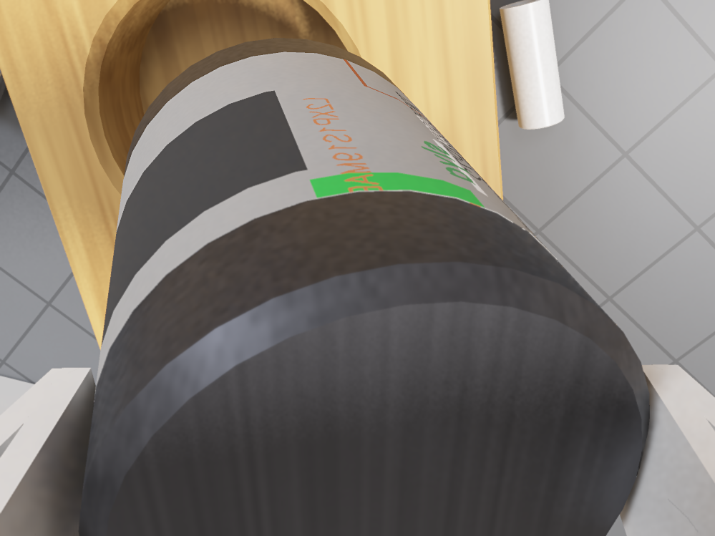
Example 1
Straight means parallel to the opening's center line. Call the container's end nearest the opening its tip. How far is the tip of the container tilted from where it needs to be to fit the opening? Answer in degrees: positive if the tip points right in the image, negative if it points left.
-18°

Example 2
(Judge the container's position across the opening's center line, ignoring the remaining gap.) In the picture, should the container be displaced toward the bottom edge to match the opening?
No

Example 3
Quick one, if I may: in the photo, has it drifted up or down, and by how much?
Down, 7.3 mm

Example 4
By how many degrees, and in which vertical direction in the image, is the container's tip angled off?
7° up

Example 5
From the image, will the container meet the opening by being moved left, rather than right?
Yes
